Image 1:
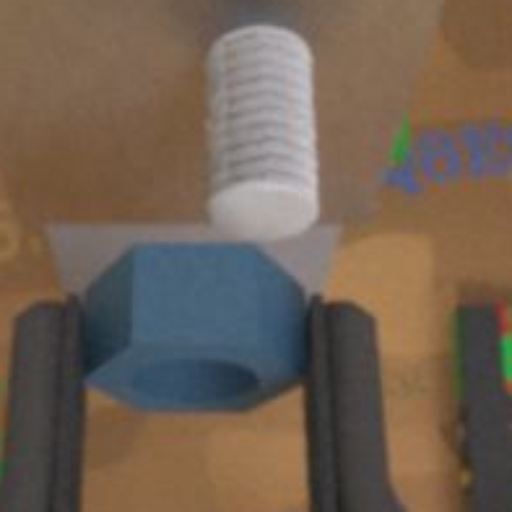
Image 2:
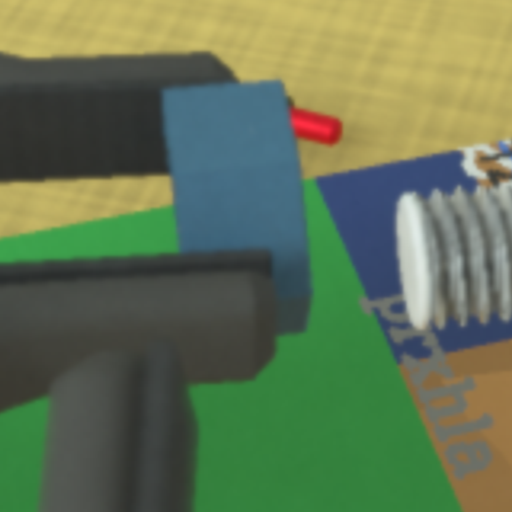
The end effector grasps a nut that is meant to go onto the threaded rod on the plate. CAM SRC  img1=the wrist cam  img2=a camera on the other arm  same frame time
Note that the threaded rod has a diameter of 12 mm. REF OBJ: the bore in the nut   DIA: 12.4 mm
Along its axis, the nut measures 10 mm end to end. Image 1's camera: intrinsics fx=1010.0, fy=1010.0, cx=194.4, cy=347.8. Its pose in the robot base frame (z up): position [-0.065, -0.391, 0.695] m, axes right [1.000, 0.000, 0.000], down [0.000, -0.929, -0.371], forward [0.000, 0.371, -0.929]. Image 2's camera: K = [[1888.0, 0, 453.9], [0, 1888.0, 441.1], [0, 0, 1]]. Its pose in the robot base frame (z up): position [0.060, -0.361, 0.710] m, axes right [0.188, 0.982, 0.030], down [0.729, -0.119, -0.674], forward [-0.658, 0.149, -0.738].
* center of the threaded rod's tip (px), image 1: x=263, y=216
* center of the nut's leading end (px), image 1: x=194, y=286
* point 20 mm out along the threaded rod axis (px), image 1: x=268, y=397
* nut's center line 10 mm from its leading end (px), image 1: x=194, y=379
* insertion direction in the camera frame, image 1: [0.00, -0.93, 0.37]
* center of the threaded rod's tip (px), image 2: x=408, y=262
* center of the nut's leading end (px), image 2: x=295, y=208
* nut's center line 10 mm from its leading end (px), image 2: x=179, y=220
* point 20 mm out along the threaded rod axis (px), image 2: x=171, y=287
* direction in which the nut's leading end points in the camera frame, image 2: [0.98, -0.12, 0.15]
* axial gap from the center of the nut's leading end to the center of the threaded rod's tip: 8.6 mm
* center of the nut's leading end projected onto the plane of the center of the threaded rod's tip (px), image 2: x=394, y=198
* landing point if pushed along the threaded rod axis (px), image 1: x=194, y=210
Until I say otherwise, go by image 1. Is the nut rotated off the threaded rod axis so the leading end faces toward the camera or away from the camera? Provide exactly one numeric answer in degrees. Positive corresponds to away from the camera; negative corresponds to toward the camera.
0
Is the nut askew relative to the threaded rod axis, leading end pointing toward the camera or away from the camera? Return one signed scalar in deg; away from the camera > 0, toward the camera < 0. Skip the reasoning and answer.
0
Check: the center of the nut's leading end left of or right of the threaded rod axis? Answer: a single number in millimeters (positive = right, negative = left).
-7.1
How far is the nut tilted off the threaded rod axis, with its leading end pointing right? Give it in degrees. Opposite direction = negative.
0
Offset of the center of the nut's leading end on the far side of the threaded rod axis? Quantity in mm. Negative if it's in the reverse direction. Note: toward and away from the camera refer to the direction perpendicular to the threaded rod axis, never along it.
-1.4
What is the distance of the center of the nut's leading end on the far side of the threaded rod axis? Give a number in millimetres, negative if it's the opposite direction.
-1.4
